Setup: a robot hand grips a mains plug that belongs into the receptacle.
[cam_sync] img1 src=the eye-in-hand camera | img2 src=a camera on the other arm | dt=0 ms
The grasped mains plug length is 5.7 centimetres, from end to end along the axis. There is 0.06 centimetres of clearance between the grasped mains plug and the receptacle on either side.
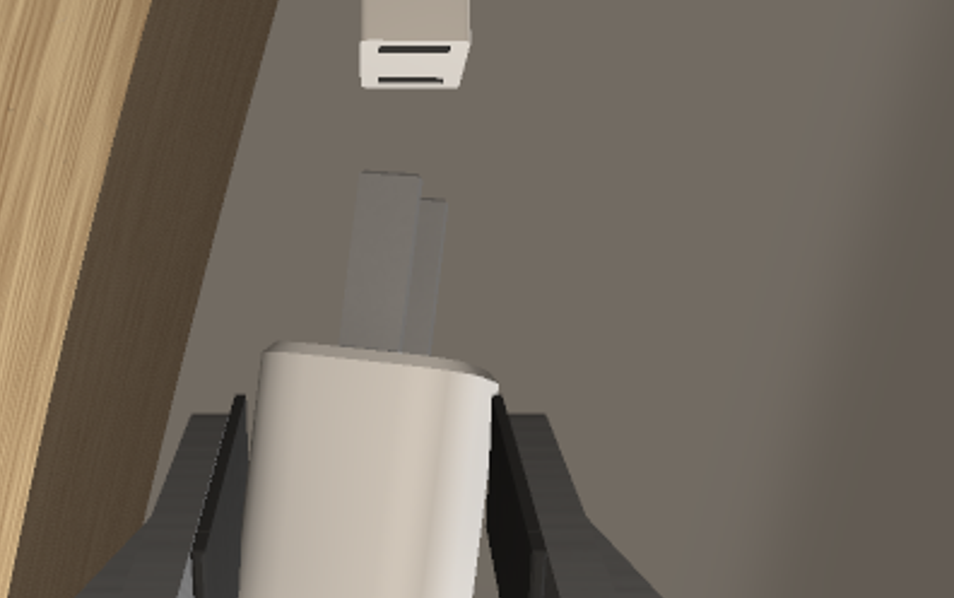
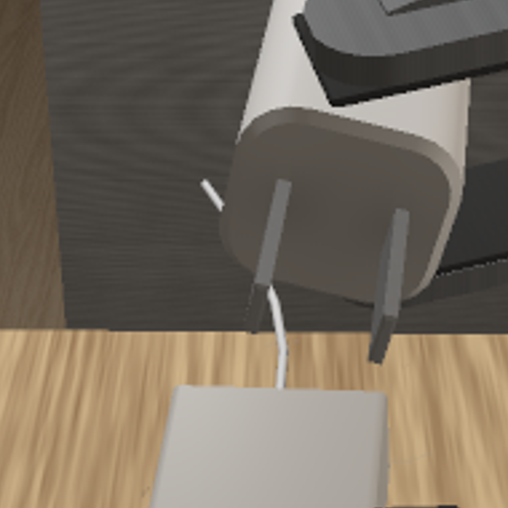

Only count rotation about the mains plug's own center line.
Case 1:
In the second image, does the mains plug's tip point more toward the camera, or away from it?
toward
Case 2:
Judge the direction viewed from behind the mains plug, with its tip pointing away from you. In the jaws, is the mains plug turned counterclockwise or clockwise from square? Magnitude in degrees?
counterclockwise, 15.4°
